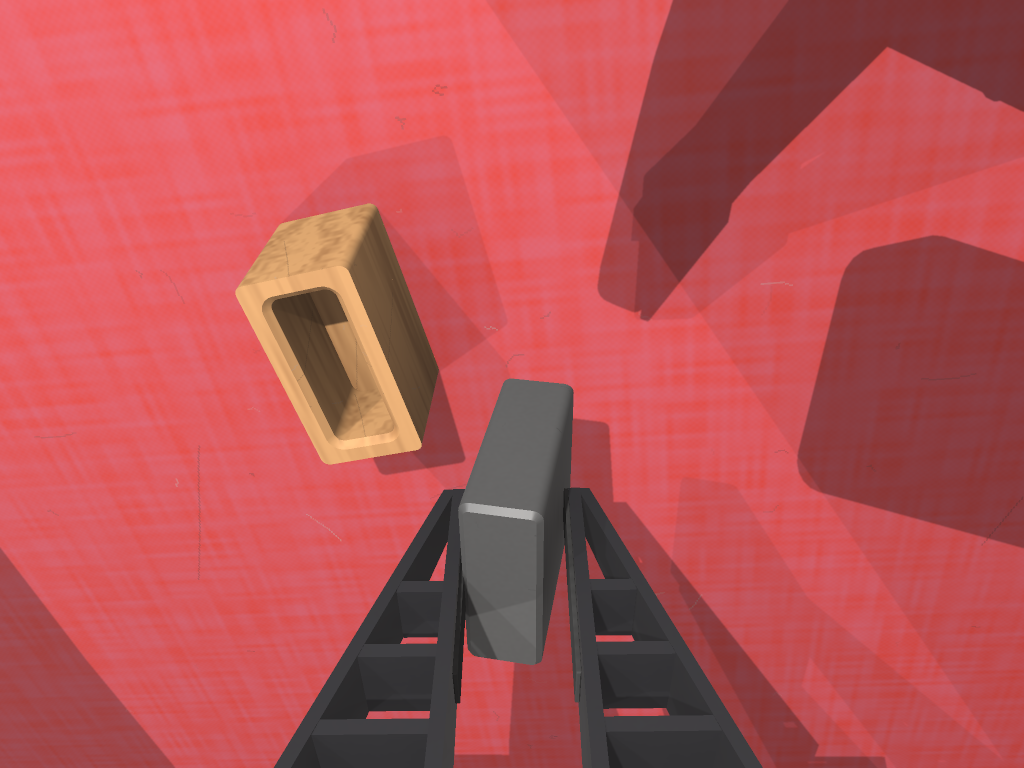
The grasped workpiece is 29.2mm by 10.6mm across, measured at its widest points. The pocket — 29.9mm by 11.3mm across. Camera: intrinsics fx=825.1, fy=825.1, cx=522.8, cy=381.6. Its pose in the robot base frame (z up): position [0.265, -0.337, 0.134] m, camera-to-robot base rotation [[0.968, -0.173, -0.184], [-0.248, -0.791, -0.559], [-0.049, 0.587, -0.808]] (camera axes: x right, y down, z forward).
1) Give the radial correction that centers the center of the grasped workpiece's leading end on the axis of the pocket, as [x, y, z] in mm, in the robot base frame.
[-32.2, 14.2, 0.0]

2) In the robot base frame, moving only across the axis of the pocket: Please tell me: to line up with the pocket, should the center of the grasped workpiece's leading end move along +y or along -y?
+y

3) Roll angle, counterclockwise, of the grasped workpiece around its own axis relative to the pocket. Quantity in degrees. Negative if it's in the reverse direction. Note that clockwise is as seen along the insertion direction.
-14

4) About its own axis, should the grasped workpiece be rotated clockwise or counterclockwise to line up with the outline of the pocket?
counterclockwise

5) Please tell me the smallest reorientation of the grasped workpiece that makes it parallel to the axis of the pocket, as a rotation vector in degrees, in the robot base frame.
[3, 7, 0]

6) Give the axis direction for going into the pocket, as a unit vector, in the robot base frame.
[0.00, 0.00, -1.00]

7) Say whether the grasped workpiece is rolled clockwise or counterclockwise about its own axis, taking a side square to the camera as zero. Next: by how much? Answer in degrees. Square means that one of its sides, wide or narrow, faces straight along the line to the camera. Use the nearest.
counterclockwise, 11 degrees

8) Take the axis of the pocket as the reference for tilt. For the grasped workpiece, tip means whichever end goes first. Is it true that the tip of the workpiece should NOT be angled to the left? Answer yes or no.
no

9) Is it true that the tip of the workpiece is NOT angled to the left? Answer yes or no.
yes

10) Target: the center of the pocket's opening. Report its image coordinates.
(334, 373)

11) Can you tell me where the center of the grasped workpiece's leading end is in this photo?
(538, 454)

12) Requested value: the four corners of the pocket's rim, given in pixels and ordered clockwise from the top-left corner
(265, 305), (331, 291), (395, 435), (336, 446)

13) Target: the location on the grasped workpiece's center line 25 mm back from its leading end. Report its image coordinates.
(507, 573)

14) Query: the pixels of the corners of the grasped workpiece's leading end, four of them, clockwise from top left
(508, 379), (569, 385), (564, 521), (511, 514)

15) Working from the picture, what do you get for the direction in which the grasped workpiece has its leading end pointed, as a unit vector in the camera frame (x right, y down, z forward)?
[0.18, -0.56, 0.81]

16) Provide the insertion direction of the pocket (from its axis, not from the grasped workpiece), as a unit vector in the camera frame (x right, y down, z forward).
[0.05, -0.59, 0.81]

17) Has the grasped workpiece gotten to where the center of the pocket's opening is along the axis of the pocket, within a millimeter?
no

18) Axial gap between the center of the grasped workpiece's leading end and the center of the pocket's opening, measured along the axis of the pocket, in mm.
12.2 mm

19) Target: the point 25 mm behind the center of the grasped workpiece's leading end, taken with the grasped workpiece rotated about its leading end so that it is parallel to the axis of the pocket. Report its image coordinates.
(532, 577)

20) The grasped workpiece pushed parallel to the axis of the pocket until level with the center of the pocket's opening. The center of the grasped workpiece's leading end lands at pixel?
(540, 407)
